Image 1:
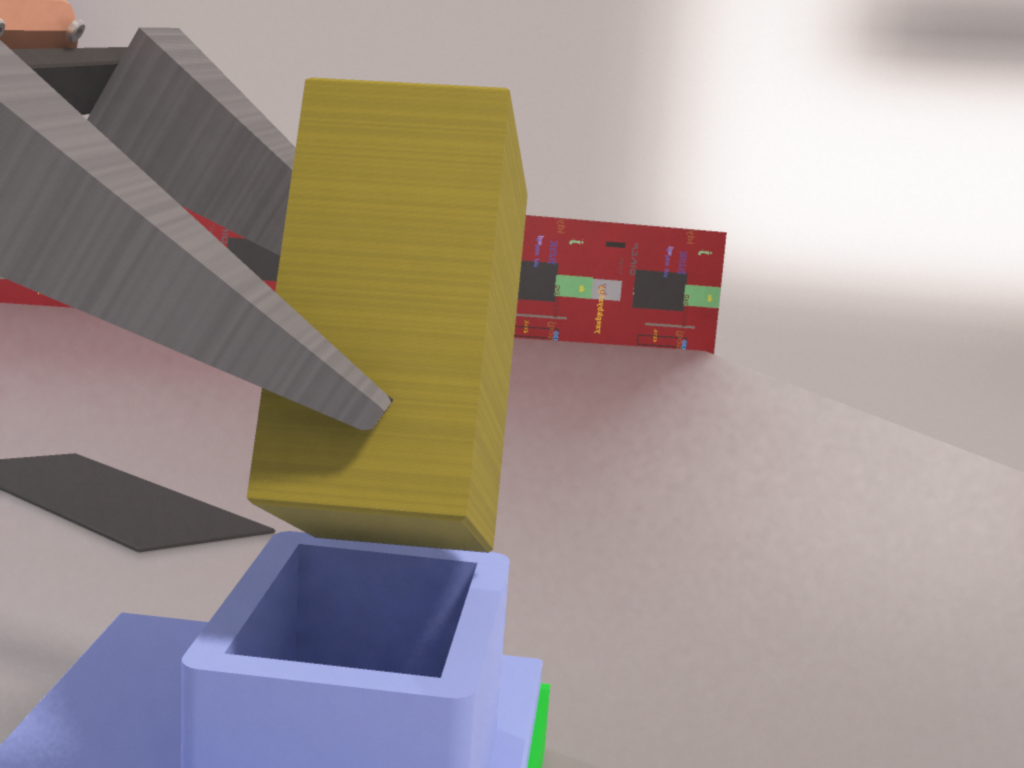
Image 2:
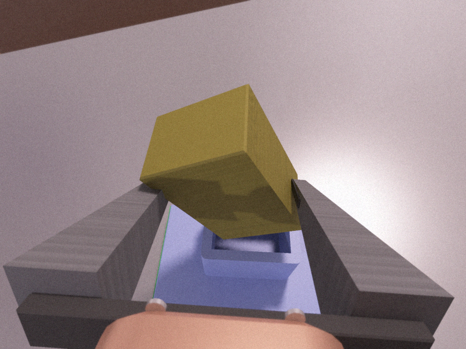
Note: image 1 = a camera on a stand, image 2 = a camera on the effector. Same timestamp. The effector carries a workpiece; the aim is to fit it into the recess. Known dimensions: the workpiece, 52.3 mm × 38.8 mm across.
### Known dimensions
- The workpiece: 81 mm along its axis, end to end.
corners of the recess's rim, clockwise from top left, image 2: (215, 197), (287, 201), (291, 253), (211, 249)
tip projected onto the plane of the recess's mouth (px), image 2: (258, 219)

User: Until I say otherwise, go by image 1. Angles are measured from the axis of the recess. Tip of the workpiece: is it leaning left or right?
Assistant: Left.

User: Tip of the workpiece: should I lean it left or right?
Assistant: Right.

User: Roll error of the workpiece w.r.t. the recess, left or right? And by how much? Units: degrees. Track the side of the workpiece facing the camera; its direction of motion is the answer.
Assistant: left, 1.0°
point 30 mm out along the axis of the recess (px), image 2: (255, 203)
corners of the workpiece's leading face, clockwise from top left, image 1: (251, 503), (461, 521), (488, 552), (315, 537)

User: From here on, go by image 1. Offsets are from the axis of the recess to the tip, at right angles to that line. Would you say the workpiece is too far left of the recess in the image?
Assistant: No

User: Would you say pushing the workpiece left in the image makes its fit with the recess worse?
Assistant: No
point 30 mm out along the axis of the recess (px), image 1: (368, 461)
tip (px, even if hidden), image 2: (260, 207)
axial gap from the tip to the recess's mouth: 18.0 mm
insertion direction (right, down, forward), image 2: [-0.03, 0.56, 0.83]

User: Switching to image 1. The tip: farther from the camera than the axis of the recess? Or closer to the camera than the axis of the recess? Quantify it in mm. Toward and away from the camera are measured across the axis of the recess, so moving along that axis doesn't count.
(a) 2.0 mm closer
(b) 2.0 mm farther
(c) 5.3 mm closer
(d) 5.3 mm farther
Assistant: c

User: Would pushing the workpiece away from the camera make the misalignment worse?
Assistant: No
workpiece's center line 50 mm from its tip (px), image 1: (409, 283)
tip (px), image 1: (380, 530)

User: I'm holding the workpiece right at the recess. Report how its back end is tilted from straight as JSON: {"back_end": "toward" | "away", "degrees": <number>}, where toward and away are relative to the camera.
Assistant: {"back_end": "away", "degrees": 28.1}

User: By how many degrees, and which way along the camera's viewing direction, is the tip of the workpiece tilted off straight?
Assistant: 28.1° toward the camera
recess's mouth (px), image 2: (251, 223)
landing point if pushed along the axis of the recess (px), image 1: (376, 616)
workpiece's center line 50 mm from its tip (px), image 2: (225, 167)
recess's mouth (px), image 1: (362, 603)
